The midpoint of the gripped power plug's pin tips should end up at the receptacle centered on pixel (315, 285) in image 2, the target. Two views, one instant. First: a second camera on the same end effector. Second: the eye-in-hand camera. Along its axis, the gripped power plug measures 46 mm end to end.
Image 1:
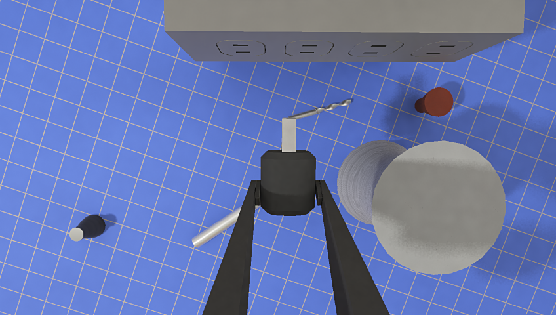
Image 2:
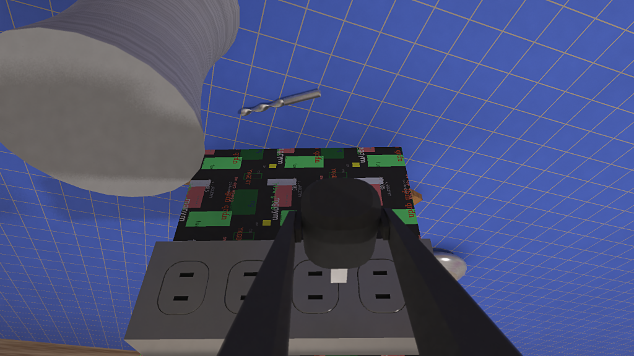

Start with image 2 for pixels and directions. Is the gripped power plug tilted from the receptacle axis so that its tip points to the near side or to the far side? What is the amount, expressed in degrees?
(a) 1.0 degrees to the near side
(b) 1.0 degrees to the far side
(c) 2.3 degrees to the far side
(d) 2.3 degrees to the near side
d

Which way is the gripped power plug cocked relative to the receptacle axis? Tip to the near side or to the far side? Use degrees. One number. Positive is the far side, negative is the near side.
-2.3

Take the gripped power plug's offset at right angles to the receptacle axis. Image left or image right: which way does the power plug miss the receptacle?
Image right

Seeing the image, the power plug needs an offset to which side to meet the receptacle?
The left

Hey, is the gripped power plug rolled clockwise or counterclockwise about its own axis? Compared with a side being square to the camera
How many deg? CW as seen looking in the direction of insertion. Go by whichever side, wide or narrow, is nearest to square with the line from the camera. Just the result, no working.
5.6 degrees counterclockwise

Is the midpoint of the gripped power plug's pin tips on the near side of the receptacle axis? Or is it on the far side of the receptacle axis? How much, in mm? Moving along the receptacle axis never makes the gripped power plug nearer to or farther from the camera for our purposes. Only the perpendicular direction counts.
9 mm to the near side

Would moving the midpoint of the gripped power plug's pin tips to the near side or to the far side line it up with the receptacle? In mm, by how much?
9 mm to the far side

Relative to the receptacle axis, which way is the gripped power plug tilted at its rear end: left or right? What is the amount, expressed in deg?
0.4 degrees right
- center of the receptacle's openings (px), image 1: (308, 49)
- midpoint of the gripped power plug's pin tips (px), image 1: (288, 118)
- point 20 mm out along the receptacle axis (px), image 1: (308, 89)
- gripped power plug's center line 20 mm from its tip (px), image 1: (288, 159)
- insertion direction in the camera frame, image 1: [0.00, -1.00, -0.06]
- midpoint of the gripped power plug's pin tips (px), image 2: (337, 267)
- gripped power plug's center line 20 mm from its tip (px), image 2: (338, 240)
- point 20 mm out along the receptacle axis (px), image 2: (314, 266)
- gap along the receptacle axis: 35 mm
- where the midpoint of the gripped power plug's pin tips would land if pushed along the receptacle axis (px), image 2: (336, 302)
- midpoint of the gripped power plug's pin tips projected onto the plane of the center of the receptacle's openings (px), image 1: (288, 43)
